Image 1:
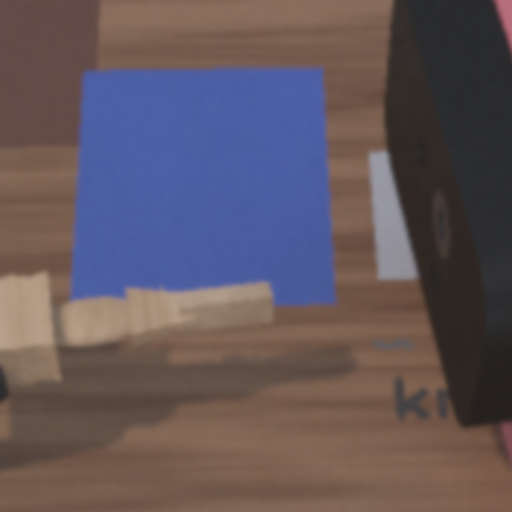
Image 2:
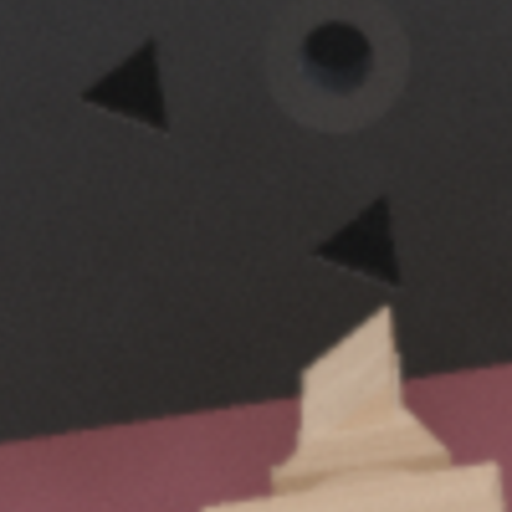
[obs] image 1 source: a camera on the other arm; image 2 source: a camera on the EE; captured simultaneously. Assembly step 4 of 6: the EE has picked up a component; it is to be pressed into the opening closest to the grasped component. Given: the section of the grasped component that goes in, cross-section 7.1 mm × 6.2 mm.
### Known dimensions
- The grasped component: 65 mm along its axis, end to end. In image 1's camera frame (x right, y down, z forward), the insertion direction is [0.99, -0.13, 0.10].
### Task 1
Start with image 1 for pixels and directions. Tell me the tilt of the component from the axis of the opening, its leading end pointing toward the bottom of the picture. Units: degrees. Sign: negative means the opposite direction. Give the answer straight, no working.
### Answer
0
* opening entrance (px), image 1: x=433, y=280
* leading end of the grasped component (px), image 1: x=271, y=300
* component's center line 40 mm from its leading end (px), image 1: x=41, y=327
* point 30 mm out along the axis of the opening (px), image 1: x=265, y=300
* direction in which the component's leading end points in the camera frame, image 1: [0.99, -0.13, 0.10]
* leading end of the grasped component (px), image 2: x=366, y=361
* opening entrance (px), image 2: x=365, y=246
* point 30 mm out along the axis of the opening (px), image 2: x=365, y=366
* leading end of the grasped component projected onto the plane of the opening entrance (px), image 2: x=365, y=246
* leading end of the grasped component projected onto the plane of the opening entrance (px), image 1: x=433, y=280
